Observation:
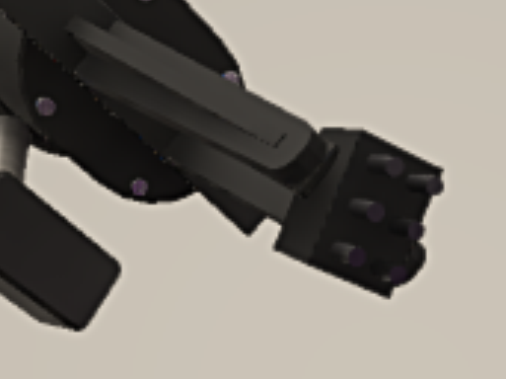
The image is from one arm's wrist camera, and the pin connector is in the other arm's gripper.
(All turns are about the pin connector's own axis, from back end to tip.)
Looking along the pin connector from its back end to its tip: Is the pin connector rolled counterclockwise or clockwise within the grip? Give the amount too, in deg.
Clockwise, 18°

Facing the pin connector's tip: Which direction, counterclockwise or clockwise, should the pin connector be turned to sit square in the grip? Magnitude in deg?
Clockwise, 18°
